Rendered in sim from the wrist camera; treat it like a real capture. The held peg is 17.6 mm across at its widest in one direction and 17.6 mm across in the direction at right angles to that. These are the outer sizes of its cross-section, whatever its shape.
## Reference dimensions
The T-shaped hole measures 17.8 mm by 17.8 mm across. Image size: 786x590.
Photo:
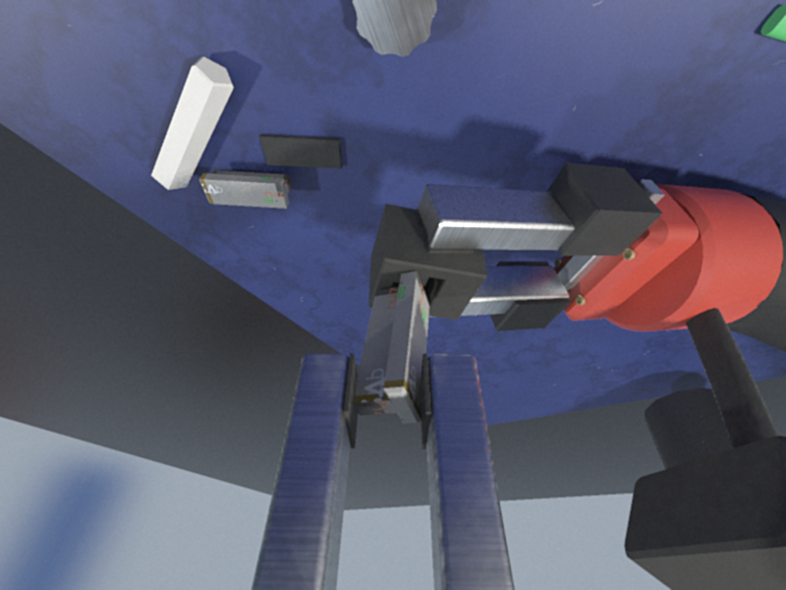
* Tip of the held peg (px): [400, 291]
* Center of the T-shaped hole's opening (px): [414, 291]
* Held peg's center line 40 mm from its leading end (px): [387, 381]
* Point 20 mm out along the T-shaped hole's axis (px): [416, 336]
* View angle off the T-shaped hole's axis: 52.1°
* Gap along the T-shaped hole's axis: 1.3 mm
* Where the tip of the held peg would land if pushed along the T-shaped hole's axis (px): [400, 288]
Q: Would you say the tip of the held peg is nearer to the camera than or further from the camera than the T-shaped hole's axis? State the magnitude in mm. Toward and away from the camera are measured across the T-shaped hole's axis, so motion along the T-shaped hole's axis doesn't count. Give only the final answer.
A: Nearer, 2.0 mm
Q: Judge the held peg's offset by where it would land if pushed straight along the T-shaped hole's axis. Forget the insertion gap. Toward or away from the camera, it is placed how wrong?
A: Too much toward the camera
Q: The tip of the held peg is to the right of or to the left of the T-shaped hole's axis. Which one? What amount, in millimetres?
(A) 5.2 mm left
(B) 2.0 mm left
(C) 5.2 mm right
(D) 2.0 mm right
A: A
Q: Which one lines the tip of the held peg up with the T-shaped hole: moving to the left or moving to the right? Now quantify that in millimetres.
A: Right, 5.2 mm
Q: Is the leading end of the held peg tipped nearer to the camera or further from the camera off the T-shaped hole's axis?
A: Further
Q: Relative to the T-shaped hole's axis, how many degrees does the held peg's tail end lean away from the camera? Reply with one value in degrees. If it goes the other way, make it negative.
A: -9.5
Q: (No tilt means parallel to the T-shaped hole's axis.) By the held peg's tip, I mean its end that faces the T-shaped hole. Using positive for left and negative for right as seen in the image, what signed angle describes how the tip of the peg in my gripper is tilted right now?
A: -6.1°
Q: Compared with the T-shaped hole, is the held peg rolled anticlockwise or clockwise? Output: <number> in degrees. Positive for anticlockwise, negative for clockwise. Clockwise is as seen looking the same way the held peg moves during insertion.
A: 32.1
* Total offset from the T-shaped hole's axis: 5.6 mm
